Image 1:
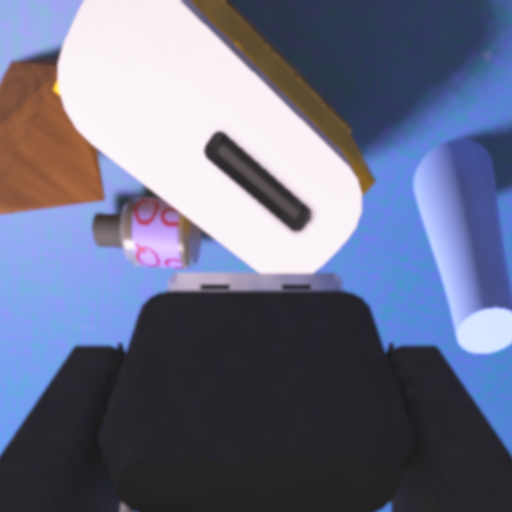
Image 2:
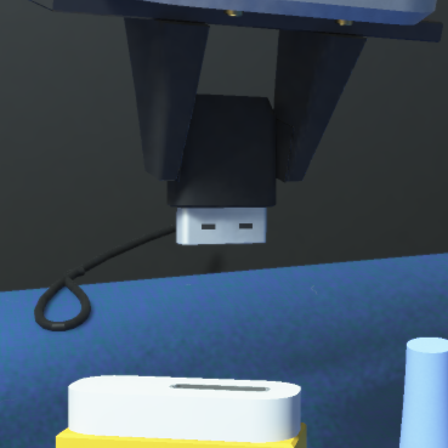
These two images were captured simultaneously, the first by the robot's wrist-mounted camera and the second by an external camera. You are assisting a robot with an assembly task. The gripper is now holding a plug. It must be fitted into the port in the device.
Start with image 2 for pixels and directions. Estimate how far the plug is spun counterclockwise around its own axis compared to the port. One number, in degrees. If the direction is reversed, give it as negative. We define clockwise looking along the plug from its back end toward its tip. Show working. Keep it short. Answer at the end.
Across its tip, its midline runs from (179, 244) to (263, 242)
Matched to the port, that would run from (175, 242) to (269, 244)
So it's rolled about 39° counterclockwise
Final answer: +39

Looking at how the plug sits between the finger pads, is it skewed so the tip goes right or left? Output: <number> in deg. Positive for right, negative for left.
0

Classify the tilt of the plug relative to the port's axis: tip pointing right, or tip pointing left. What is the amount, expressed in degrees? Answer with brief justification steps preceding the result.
Tip at (222, 243)
30 mm back along its center line: (222, 139)
If it were straight, that would be at (223, 139)
The difference has a component of 0.1 px left
At about 3.46 px/mm, that's 0.1 / 3.46 = 0.0 mm
Its back end leans asin(0.0 / 30) = 0° that way
Final answer: 0°

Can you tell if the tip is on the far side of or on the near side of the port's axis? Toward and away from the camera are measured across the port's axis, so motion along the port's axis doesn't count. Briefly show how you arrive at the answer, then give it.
Image 2: tip at (222, 243), port at (219, 387)
Image 1: tip at (255, 289), port at (260, 184)
Let g be the gap along the axis, d the offset away from image 2's camera, and s the offset to the right in image 2
s ≈ 0.3 mm
In image 2 it looks 41.8 mm out along the axis: 0.98 g + 0.18 d = 41.8
In image 1 it looks 15.4 mm out along the axis: 0.3 g - 0.82 d + 0.49 s = 15.4
Solving: g = 43.2 mm, d = -2.8 mm
Final answer: near side

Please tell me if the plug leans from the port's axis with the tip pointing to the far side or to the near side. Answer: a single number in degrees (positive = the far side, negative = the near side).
0
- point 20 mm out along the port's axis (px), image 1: (261, 219)
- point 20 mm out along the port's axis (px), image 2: (220, 320)
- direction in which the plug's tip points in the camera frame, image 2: [-0.01, 1.00, 0.07]
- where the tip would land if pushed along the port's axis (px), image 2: (220, 389)
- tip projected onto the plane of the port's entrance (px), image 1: (255, 197)
